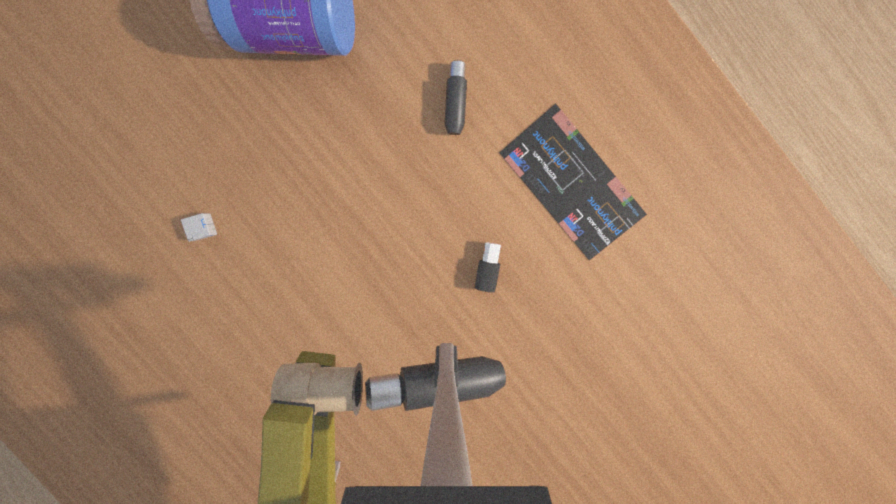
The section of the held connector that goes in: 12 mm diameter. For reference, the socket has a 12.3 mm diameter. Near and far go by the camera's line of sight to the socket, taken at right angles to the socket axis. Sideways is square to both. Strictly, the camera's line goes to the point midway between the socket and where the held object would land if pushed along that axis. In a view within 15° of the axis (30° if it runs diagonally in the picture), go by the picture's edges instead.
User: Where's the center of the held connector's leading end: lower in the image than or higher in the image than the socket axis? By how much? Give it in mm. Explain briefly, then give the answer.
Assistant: Tip at [365, 394], socket at [358, 388]
Gap along the axis ≈ 1.9 mm
Pushed straight in, it lands at [360, 394]
Its miss has a component of 6.3 px toward the bottom of the picture
Scale that way ≈ 2.95 px/mm
Offset = 6.3 / 2.95 = 2.1 mm
=> 2.1 mm lower
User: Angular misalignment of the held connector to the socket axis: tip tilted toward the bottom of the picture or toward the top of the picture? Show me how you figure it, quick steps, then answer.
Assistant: Tip at [365, 394]
50 mm back along its center line: [491, 375]
If it were straight, that would be at [500, 392]
The difference has a component of 17.5 px toward the top of the picture
At about 2.74 px/mm, that's 17.5 / 2.74 = 6.4 mm
Its tail end leans asin(6.4 / 50) = 7° that way, so its tip points toward the bottom of the picture
=> down
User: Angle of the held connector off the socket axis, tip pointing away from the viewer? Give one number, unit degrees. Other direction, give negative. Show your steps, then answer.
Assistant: If it were straight, the held connector would be seen about 80° from end-on
It's seen about 92° from end-on
Its tail end leans 92 - 80 = 12° away from the viewer, so its tip points toward the viewer
=> -12
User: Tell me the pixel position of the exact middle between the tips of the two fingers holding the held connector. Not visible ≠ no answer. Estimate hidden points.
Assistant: [446, 376]
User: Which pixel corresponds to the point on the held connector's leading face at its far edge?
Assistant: [365, 394]
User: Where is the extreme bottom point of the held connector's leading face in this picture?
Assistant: [366, 406]
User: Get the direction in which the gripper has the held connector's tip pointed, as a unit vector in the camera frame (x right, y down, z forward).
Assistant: [-0.96, 0.05, -0.27]
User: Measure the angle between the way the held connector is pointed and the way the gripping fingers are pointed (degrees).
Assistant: 105
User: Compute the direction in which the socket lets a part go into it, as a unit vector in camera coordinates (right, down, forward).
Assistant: [-1.00, 0.01, -0.03]
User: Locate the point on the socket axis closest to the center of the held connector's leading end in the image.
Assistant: [363, 388]
